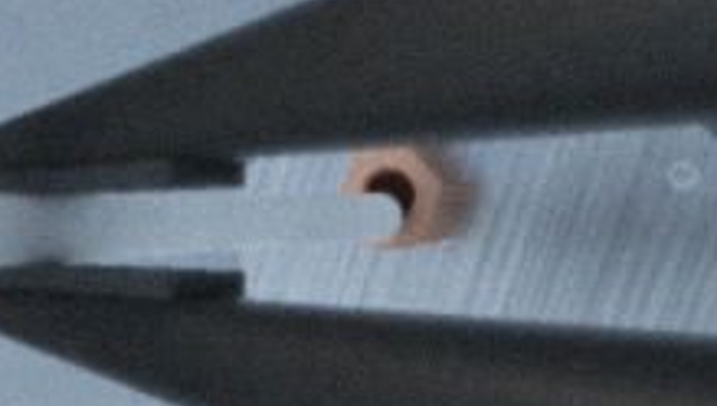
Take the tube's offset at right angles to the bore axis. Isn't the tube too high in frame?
No
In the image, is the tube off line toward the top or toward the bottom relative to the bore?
Toward the bottom
